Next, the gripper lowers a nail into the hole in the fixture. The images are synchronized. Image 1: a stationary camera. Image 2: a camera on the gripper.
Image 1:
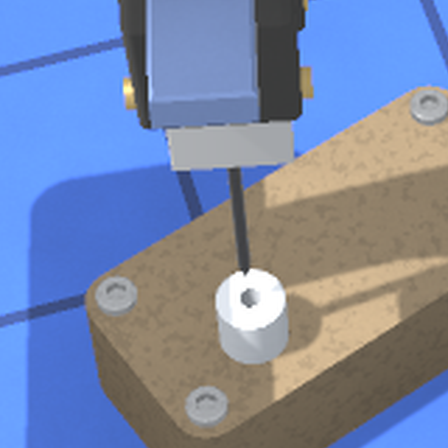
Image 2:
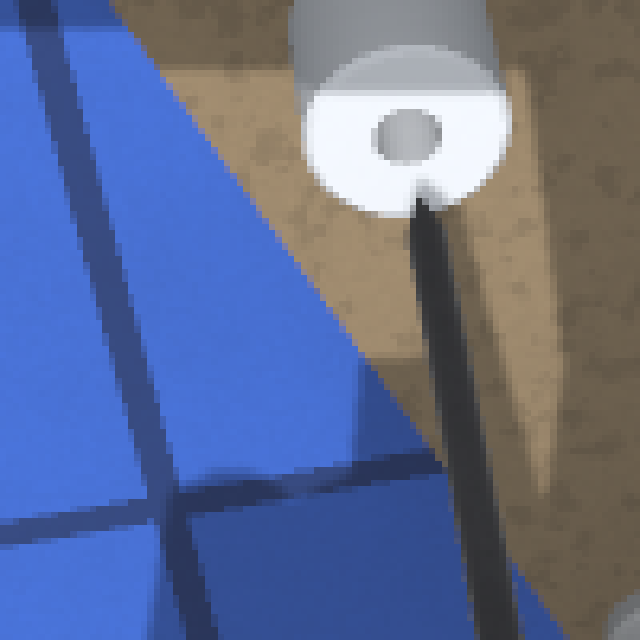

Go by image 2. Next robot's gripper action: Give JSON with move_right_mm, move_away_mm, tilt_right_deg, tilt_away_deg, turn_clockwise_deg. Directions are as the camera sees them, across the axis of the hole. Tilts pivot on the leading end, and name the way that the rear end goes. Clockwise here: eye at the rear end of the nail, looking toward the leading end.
{"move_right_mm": 0.0, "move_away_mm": 0.4, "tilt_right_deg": 0, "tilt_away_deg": 0, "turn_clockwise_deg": 0}
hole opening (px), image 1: (250, 297)
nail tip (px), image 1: (245, 276)
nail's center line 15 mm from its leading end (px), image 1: (240, 222)
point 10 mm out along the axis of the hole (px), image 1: (246, 263)
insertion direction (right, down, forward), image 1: [-0.02, 0.62, 0.79]
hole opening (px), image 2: (407, 136)
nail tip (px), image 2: (419, 198)
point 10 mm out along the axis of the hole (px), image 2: (427, 244)
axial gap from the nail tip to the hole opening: 6.4 mm
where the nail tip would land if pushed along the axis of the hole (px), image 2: (407, 130)
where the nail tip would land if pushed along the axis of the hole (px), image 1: (248, 298)

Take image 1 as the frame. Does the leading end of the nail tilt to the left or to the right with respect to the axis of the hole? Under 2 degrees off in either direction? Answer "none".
none
